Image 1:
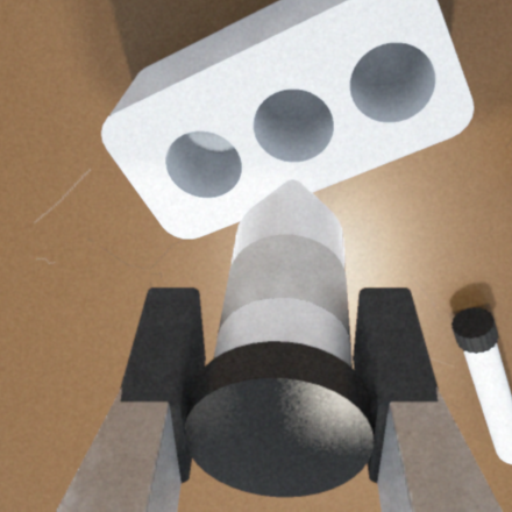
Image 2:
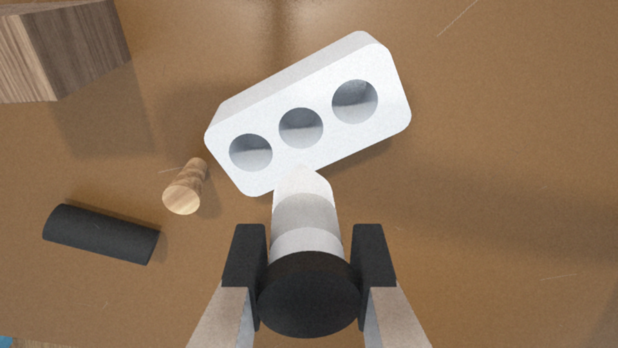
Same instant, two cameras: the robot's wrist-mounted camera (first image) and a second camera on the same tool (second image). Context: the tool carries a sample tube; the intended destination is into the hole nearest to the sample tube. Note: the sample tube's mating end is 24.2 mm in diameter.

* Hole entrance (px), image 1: x=293, y=127
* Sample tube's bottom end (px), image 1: x=292, y=189
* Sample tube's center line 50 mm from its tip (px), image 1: x=284, y=329
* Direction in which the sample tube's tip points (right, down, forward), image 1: [0.05, -0.54, 0.84]
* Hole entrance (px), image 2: x=301, y=128
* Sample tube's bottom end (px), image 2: x=301, y=169
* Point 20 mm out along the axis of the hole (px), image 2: x=302, y=144
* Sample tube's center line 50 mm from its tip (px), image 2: x=305, y=245
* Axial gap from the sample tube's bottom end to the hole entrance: 41 mm
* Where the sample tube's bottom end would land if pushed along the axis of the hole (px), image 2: x=299, y=132
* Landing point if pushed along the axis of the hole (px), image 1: x=296, y=121
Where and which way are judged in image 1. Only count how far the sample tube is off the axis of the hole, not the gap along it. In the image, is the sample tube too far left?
No
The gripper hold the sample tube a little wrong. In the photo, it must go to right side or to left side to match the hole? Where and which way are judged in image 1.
Left side
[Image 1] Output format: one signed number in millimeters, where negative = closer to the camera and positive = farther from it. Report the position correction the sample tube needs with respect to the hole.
2
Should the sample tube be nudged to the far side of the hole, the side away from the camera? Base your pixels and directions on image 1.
Yes
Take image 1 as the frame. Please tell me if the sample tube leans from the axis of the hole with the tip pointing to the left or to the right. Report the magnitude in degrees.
0.0°
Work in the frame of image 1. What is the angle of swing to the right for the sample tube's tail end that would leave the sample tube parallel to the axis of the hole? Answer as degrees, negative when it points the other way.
0.0
